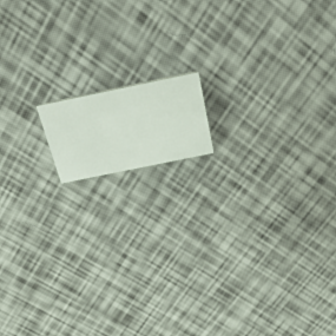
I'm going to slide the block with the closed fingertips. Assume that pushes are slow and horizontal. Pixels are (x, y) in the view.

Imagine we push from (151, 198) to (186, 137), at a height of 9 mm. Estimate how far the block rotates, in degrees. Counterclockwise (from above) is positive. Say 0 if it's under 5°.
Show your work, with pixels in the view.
In the view, it goes mostly up.
The center of mass is at (130, 126).
The push's line passes right of the center of mass.
Pushing up, right of the center of mass, turns it counterclockwise.
Answer: 25
